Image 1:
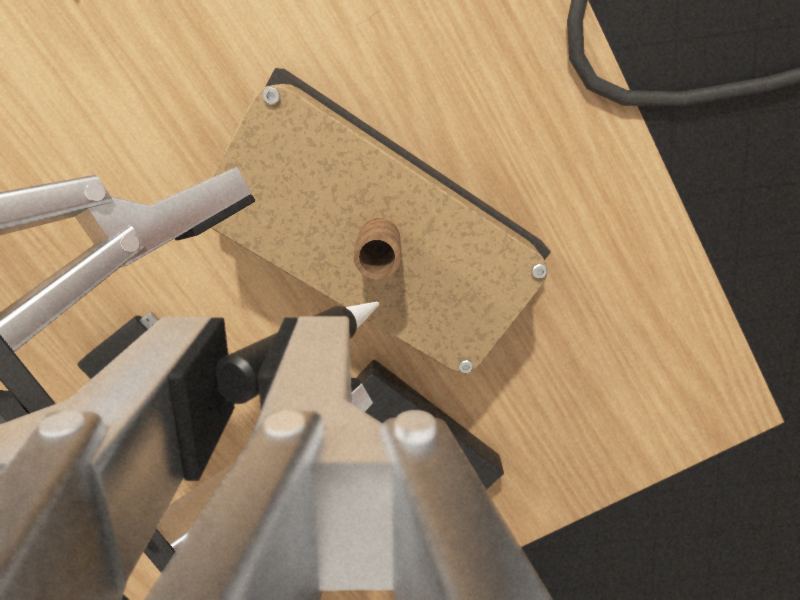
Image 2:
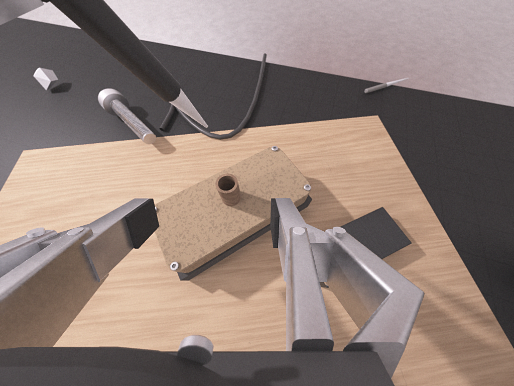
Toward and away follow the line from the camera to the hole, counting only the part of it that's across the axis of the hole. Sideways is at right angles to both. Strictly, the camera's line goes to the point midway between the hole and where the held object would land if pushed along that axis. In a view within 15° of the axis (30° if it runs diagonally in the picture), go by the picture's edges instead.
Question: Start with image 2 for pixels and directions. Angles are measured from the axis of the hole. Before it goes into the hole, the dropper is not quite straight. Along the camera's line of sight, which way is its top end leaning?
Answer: Toward the camera
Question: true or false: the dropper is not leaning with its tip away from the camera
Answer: false
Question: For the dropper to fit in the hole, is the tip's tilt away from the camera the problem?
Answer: Yes
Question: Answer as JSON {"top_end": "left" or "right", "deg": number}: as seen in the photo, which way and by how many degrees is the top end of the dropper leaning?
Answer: {"top_end": "left", "deg": 20}
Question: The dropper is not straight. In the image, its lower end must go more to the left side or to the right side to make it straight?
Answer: left
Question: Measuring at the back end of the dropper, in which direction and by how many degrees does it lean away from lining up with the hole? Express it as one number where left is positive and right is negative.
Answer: +20°
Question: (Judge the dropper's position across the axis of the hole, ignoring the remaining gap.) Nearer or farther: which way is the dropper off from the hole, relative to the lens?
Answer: Farther
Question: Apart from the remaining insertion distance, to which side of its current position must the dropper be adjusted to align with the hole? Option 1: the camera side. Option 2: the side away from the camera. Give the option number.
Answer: 1
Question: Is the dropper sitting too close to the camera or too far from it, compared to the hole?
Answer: Too far
